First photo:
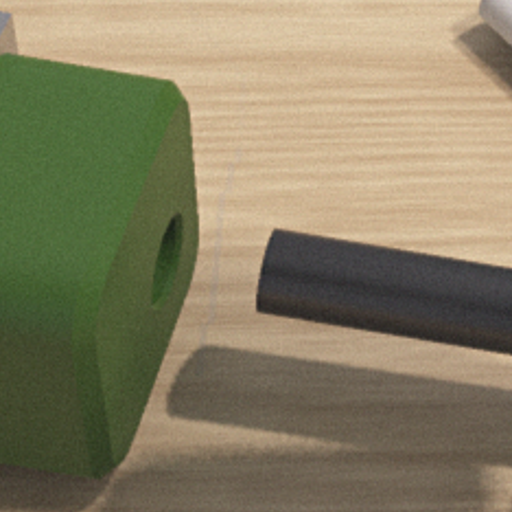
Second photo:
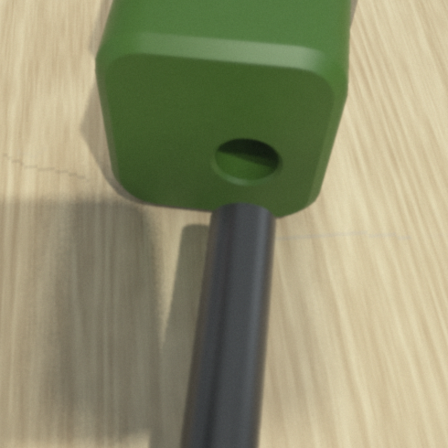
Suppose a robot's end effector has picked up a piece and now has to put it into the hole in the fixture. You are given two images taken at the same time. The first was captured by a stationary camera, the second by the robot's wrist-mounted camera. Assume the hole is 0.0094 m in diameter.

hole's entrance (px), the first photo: (167, 261)
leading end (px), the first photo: (267, 270)
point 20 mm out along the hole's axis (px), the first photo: (349, 291)
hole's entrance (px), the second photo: (246, 163)
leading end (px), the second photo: (243, 221)
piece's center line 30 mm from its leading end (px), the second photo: (220, 437)
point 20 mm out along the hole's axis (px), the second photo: (231, 281)
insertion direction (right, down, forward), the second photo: [0.14, -0.86, 0.48]
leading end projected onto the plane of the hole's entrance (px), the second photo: (250, 160)
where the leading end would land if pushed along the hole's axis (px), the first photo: (169, 253)

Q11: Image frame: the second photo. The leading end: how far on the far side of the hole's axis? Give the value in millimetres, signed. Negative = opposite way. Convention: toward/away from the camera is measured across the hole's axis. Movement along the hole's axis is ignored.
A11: -1

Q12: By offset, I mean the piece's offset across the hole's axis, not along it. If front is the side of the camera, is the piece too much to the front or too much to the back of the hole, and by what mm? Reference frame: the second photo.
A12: Too much to the front, 1 mm.

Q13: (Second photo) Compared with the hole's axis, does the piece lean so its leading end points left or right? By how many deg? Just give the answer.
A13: left, 1 degree

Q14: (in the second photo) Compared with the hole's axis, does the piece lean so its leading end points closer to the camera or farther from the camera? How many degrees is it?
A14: closer, 1 degree

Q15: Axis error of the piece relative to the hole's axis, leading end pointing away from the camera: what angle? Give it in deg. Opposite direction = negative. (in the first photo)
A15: -1

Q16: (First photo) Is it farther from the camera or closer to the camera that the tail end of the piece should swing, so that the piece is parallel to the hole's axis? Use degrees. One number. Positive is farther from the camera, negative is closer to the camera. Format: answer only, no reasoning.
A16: -1
